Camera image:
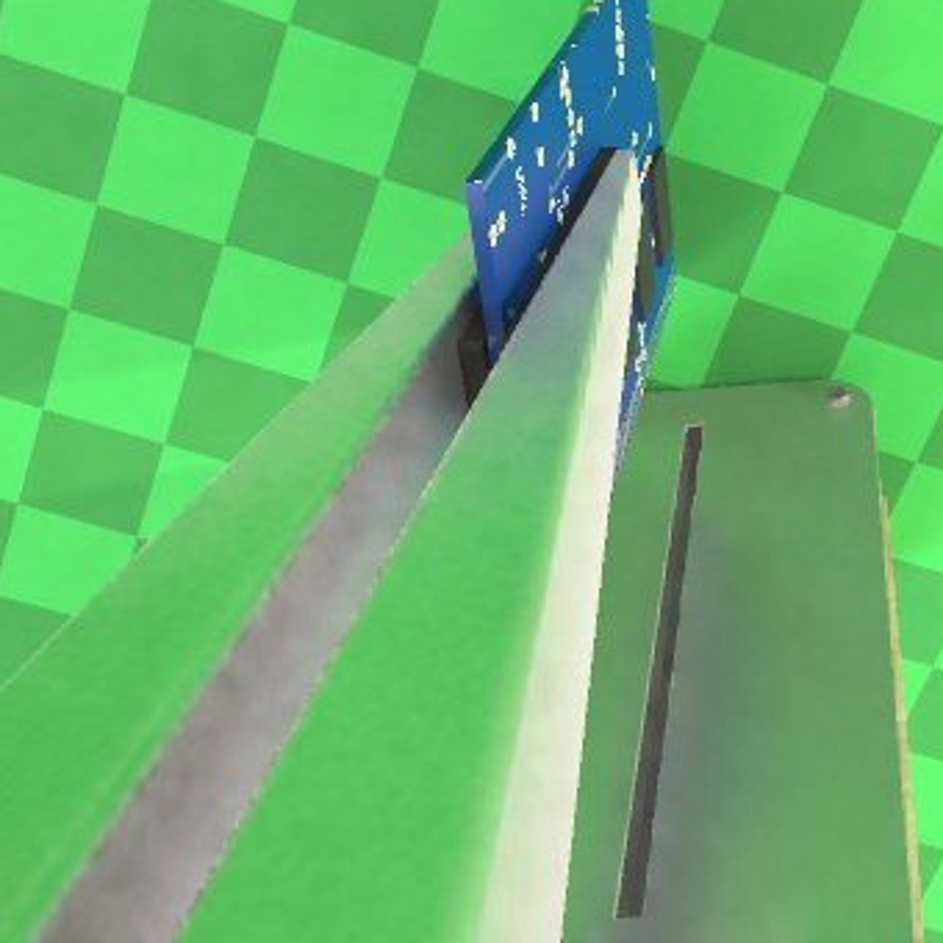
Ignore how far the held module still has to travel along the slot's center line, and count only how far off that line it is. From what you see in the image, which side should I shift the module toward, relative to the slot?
The right
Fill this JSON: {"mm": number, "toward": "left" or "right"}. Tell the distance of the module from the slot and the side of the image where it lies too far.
{"mm": 3, "toward": "left"}
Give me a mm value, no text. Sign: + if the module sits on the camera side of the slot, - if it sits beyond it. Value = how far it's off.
-9
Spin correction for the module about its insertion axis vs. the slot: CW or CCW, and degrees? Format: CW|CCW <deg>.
CCW 4
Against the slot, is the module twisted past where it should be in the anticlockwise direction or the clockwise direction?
clockwise
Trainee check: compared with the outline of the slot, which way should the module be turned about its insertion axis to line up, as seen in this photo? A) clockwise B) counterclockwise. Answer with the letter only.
B
